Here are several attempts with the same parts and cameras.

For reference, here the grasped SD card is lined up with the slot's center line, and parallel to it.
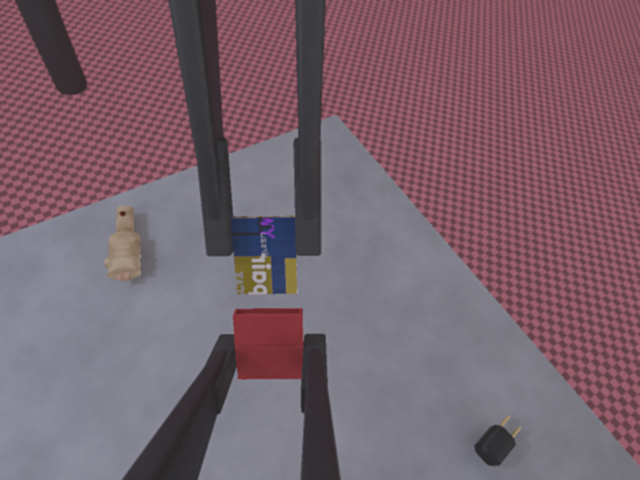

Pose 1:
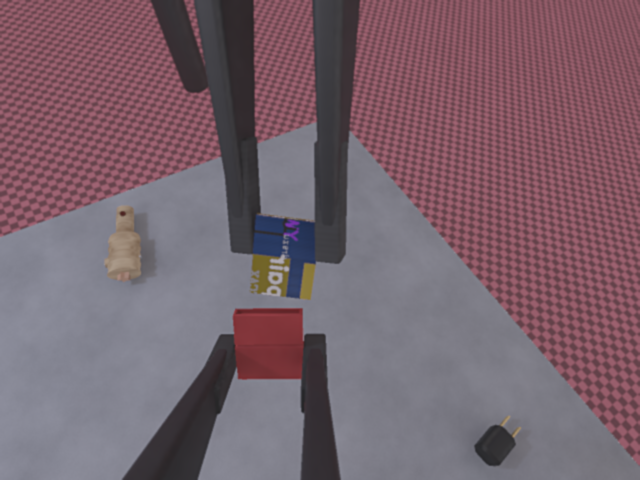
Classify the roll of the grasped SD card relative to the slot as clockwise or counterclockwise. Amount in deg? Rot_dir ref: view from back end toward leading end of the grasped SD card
0 degrees
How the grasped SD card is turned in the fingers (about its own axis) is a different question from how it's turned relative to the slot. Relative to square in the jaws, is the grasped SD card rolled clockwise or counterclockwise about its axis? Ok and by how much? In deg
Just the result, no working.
16 degrees counterclockwise
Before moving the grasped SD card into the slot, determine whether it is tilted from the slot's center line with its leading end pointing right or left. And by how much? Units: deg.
8 degrees left
